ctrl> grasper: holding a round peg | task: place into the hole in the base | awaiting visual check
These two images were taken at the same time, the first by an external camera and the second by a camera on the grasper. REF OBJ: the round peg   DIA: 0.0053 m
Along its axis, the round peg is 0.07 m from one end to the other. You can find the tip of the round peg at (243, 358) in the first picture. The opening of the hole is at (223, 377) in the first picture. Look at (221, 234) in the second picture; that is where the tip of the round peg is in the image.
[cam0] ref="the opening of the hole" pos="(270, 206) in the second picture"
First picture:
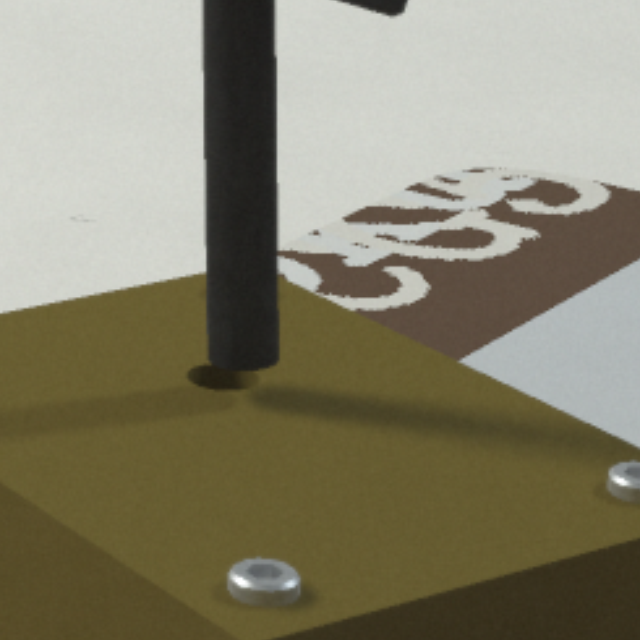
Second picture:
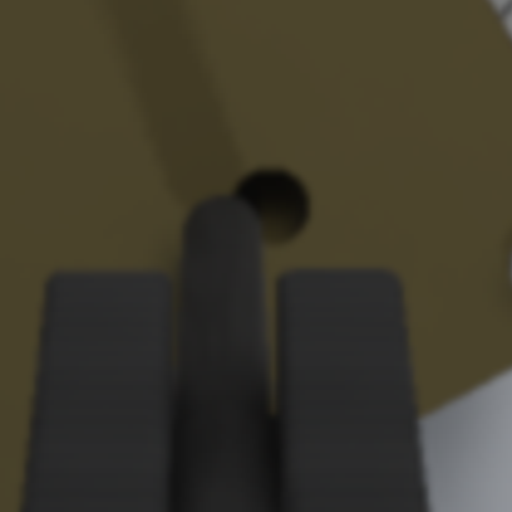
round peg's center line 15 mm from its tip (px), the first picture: (240, 165)
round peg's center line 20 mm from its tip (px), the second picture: (223, 337)
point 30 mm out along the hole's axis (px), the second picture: (283, 384)
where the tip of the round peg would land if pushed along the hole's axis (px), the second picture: (221, 220)
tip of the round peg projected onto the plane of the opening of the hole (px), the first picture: (242, 393)
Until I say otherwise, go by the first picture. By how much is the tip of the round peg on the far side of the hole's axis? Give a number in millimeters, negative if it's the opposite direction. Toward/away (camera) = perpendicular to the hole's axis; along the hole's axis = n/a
-3.1
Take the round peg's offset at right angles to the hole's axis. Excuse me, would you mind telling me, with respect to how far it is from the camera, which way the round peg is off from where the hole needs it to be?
Too near the camera
